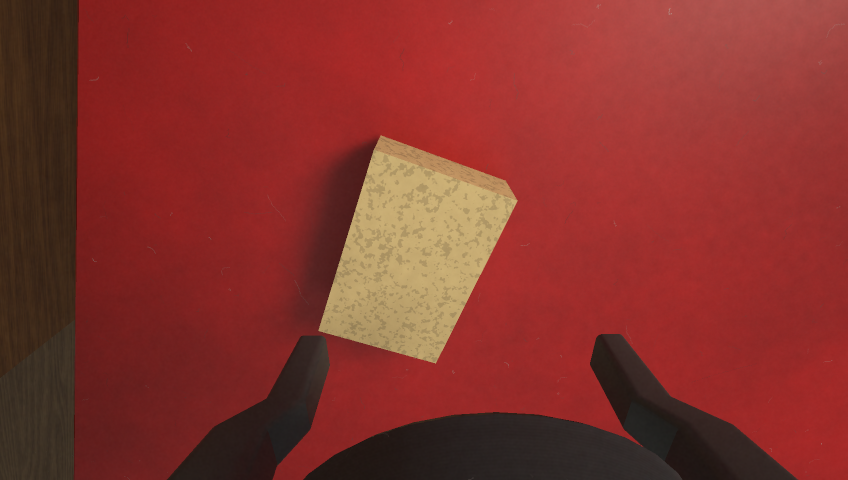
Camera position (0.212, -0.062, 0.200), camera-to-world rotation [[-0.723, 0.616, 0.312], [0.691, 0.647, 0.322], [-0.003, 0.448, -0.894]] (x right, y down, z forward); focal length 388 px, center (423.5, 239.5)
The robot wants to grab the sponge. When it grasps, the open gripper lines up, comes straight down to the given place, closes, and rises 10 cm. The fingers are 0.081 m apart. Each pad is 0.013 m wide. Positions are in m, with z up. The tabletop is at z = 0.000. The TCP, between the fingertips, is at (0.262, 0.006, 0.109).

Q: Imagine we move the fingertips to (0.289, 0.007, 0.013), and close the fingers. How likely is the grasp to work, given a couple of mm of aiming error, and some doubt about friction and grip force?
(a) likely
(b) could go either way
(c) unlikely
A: a

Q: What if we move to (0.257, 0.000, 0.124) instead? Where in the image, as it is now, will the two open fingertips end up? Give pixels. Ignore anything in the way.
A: (311, 368) and (620, 366)

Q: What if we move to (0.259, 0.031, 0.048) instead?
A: (402, 285) and (576, 284)
